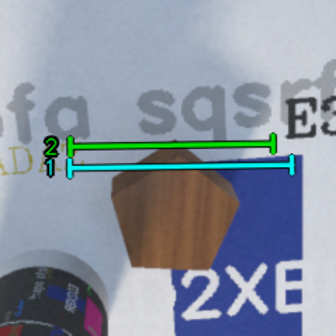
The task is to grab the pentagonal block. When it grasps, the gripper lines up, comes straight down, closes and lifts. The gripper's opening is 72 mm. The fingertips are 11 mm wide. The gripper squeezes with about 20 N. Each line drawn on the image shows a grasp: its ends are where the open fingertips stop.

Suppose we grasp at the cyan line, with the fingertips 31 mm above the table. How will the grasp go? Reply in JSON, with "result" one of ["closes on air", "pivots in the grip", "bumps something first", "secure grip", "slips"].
{"result": "closes on air"}
